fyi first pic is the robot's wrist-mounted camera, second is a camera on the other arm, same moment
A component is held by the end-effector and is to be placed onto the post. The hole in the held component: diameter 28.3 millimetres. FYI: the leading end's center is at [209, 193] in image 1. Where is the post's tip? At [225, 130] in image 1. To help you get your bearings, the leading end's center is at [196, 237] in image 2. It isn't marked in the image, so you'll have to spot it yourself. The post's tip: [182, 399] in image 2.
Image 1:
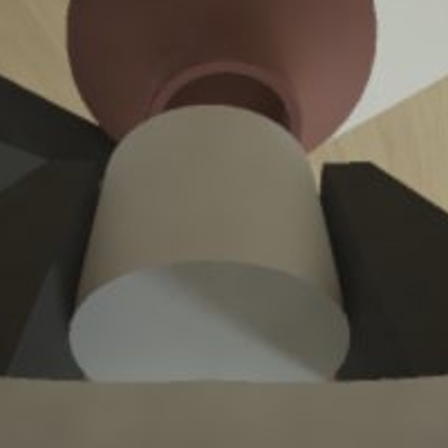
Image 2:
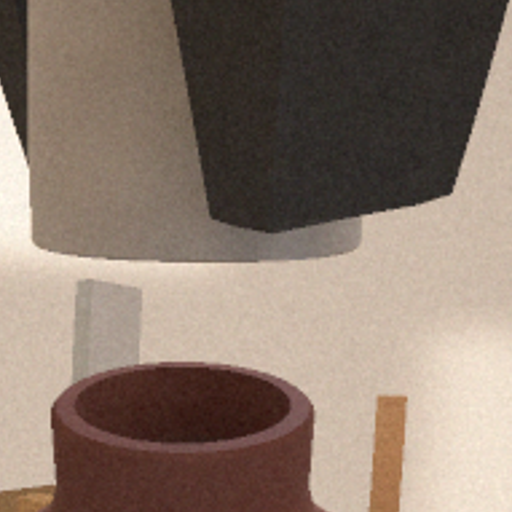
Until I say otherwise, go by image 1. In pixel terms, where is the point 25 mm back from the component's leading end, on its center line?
[209, 327]
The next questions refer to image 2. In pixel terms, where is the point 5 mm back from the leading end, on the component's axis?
[196, 184]
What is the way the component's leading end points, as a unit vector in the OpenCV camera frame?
[-0.01, 0.93, 0.37]
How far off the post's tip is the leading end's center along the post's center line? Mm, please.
17.4 mm
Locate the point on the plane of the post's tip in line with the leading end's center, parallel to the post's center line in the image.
[194, 407]
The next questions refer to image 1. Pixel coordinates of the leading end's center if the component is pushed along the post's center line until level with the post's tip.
[209, 130]
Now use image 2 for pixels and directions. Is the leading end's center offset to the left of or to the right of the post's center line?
right
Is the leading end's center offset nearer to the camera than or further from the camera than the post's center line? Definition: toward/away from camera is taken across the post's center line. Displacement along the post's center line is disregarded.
nearer
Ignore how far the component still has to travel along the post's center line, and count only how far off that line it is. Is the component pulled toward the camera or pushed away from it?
pulled
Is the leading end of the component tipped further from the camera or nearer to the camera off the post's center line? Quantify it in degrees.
0°
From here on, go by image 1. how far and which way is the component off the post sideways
2.6 mm left
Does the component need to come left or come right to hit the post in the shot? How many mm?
Right, 2.6 mm
